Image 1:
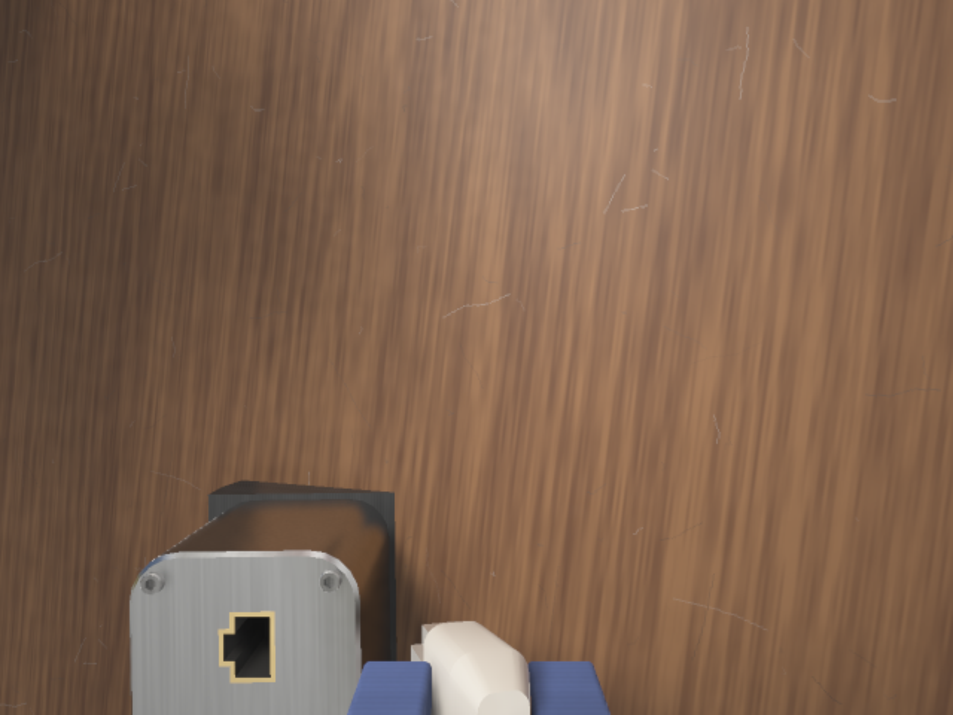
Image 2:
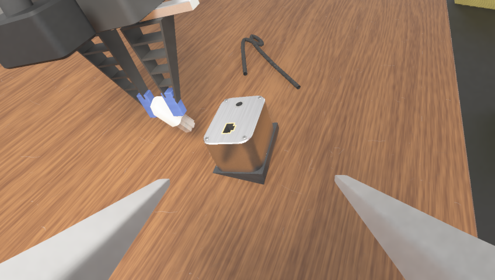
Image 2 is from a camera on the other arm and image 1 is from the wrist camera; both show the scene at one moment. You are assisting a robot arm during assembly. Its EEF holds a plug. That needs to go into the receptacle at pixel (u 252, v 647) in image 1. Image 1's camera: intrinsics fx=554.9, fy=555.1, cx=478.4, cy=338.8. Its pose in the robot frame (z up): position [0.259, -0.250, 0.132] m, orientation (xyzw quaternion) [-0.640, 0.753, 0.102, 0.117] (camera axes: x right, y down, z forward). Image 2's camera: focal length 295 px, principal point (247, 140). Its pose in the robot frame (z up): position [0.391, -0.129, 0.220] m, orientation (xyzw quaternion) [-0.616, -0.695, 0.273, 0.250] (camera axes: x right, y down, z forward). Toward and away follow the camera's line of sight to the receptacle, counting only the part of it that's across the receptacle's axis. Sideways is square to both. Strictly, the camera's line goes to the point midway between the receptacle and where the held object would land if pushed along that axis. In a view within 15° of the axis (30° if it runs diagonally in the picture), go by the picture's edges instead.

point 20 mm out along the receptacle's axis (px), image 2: (220, 110)

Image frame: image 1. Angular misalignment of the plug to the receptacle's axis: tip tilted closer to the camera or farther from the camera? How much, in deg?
farther, 21°

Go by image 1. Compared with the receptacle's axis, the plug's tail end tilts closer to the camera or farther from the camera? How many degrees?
closer, 21°
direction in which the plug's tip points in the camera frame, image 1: [-0.26, 0.28, 0.92]
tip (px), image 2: (190, 126)

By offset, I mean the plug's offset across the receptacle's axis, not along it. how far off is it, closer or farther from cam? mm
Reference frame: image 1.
closer, 14.9 mm

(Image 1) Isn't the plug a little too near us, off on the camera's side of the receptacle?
Yes

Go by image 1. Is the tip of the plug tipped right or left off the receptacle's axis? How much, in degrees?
left, 8°

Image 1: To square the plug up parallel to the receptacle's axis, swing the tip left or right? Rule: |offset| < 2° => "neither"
right
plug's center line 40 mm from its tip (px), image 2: (155, 102)
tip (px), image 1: (439, 656)

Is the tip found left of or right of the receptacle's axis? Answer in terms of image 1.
right

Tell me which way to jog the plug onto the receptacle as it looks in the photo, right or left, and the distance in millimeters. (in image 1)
Left, 34.1 millimeters
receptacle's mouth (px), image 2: (228, 128)
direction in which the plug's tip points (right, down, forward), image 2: [0.58, 0.46, 0.67]
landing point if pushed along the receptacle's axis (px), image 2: (191, 129)
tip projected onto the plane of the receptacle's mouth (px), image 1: (440, 646)

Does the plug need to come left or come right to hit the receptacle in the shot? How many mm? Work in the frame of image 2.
Right, 29.4 mm

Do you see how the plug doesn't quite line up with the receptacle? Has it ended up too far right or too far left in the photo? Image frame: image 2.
It's ended up too far left.
